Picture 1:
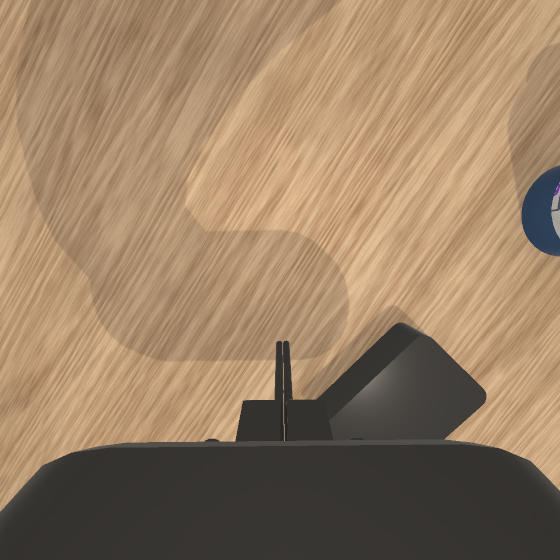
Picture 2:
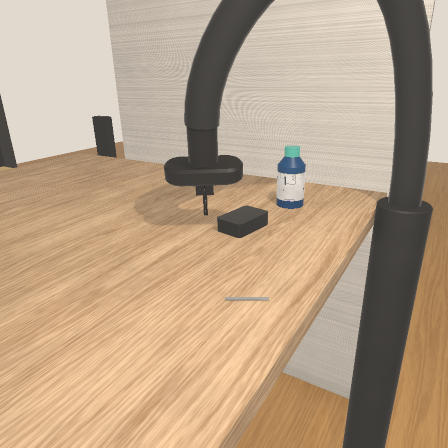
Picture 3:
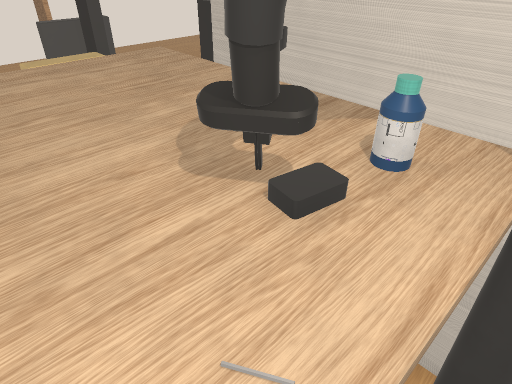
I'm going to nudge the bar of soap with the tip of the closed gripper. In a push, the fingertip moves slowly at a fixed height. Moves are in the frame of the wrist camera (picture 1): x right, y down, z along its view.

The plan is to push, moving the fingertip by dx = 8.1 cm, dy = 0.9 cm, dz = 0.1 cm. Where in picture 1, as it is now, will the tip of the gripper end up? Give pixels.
(430, 367)

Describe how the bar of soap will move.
It slides, and turns clockwise by about 35° (seen from above).

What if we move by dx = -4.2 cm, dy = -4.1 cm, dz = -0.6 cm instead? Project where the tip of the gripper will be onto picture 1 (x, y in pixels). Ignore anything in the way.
(201, 275)
